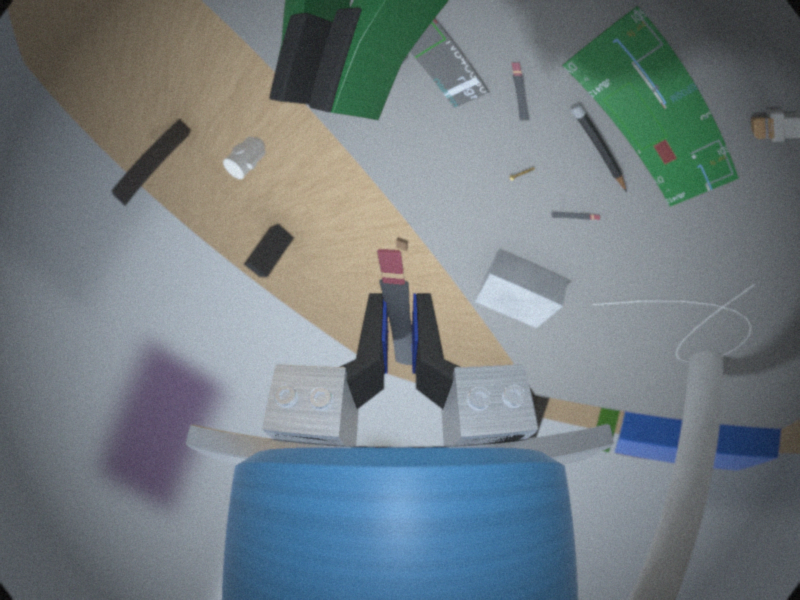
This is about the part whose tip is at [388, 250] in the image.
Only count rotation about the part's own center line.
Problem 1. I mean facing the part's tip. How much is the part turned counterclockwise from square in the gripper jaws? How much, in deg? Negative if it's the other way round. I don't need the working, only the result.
-14
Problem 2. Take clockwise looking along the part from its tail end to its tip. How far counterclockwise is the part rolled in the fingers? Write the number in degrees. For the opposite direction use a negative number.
14
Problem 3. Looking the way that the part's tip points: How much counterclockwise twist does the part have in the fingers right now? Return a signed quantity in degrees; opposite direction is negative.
14
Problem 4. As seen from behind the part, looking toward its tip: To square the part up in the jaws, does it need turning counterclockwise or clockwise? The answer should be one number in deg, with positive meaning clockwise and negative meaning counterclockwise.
14
